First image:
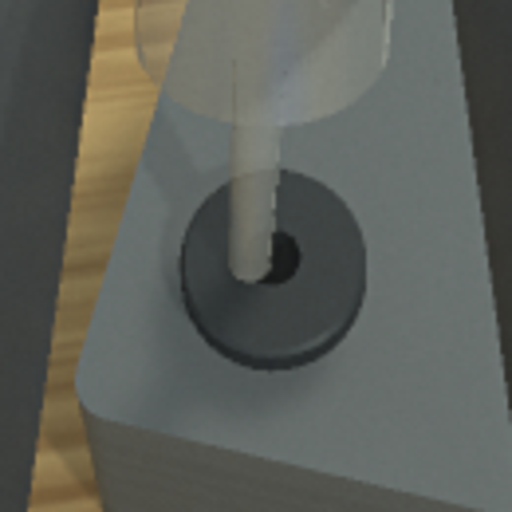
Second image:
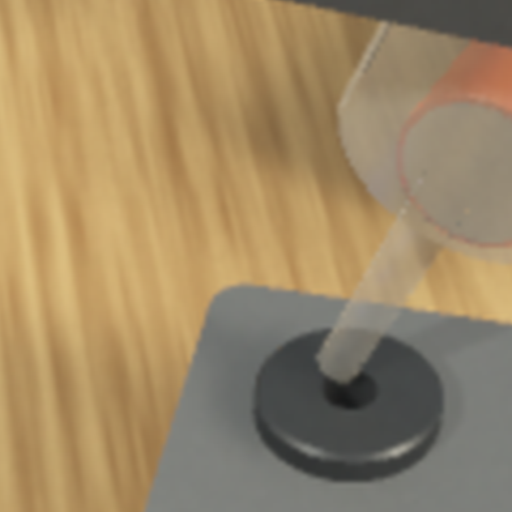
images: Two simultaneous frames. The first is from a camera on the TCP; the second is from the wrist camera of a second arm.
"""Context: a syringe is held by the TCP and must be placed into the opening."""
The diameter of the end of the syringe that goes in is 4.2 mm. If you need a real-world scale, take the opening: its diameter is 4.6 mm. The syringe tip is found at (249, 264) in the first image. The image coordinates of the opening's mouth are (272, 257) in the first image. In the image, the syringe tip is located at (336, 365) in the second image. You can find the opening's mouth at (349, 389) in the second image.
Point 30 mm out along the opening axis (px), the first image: (261, 51)
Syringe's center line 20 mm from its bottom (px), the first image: (259, 61)
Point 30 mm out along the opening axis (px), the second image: (388, 64)
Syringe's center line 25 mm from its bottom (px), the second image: (483, 132)
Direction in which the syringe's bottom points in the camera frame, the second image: [-0.30, 0.51, 0.81]
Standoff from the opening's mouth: 0.8 mm
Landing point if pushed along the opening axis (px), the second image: (336, 372)
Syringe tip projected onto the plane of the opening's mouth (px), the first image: (249, 269)
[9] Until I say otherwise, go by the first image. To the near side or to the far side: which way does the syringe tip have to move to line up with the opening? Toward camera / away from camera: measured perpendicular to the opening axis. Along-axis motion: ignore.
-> Far side
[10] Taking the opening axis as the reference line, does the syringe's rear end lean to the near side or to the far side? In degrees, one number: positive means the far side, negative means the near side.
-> +19
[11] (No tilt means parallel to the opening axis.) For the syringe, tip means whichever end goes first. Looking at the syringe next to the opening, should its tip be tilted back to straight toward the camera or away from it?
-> Its tip should be tilted back away from the camera.
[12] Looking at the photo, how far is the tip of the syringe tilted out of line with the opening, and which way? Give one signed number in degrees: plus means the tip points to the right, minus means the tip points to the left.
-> -5°
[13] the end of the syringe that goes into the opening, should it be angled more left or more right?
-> right
